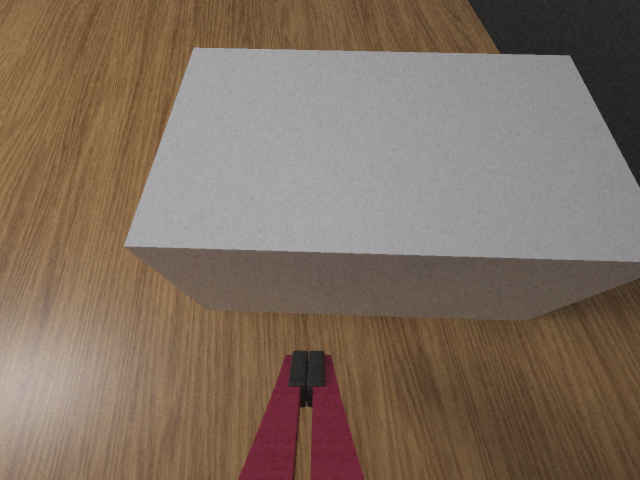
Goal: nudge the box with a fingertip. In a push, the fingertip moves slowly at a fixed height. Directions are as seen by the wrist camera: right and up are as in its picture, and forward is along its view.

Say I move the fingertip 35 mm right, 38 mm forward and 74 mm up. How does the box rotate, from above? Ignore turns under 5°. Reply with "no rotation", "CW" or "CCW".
no rotation

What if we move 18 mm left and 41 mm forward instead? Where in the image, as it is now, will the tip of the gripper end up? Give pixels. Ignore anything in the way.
[277, 331]

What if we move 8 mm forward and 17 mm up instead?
[309, 313]

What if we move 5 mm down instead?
[308, 373]

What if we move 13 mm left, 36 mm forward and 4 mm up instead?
[286, 326]

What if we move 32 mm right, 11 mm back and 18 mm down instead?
[394, 422]

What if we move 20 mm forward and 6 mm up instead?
[310, 329]

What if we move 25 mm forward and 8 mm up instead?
[310, 323]

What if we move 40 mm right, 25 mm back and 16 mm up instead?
[429, 341]
